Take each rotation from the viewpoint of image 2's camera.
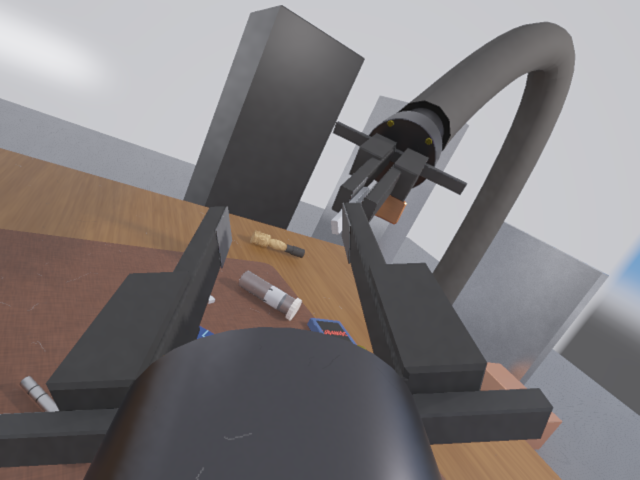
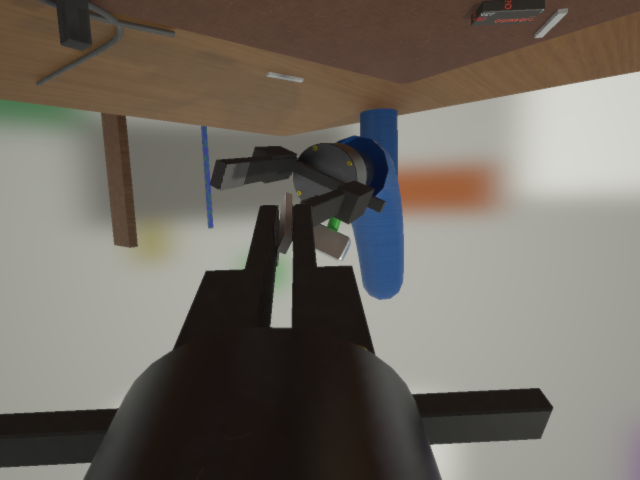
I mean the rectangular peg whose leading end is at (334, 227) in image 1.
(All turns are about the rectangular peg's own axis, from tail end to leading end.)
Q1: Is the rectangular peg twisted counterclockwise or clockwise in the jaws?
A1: Clockwise
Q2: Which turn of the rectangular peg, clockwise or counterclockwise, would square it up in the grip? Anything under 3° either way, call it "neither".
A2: Counterclockwise
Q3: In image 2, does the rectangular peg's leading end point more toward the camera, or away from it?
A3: Away
